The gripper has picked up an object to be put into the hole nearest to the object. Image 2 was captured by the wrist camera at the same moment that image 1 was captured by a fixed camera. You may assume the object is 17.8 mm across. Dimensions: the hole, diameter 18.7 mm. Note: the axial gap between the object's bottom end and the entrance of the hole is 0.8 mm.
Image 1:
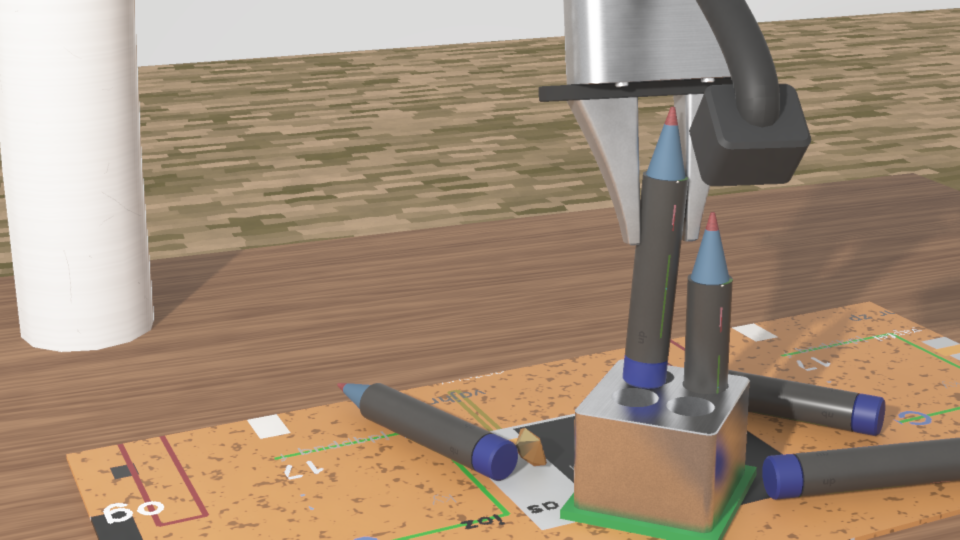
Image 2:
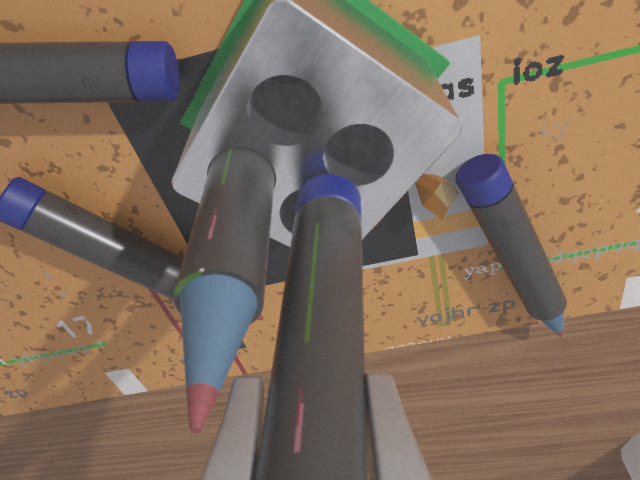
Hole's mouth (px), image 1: x=651, y=376
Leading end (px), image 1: x=643, y=381
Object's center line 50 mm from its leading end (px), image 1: x=656, y=264
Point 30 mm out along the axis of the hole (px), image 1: x=653, y=308
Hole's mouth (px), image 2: x=311, y=214
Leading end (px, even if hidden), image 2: x=329, y=199
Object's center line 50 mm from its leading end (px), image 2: x=320, y=342
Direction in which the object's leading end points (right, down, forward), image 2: [0.05, -0.64, 0.77]
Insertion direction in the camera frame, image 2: [-0.02, -0.64, 0.77]
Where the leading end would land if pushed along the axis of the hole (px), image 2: x=329, y=197
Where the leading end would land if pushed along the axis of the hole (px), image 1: x=643, y=382

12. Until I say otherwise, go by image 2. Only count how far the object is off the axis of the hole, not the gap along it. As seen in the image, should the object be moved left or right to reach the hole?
Left

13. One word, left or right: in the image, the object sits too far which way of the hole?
right

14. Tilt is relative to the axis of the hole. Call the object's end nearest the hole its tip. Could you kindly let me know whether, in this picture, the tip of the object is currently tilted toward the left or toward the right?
The tip is tilted toward the right.

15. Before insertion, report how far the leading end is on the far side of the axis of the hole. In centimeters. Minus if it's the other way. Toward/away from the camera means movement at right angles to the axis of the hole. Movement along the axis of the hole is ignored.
-0.54

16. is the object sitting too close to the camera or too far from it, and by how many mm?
too close to the camera, 5.4 mm

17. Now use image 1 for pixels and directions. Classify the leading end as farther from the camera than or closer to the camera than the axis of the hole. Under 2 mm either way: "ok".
Closer

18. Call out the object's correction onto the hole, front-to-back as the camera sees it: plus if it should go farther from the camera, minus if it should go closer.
+6.9 mm
